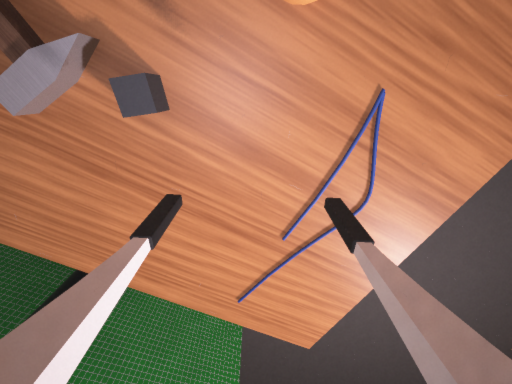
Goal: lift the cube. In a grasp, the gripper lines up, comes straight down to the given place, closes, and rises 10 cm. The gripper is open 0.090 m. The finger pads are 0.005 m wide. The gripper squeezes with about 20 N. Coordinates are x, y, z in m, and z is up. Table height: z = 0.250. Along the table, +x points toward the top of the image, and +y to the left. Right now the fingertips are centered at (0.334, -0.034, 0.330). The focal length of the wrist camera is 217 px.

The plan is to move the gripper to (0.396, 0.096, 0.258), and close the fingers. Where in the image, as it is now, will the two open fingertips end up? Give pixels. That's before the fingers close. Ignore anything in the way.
(38, 92) and (150, 95)

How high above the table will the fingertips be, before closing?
0.008 m

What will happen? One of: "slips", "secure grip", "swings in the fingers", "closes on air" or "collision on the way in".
collision on the way in

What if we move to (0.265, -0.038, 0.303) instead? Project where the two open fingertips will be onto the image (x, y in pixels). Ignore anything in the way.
(207, 256) and (310, 258)
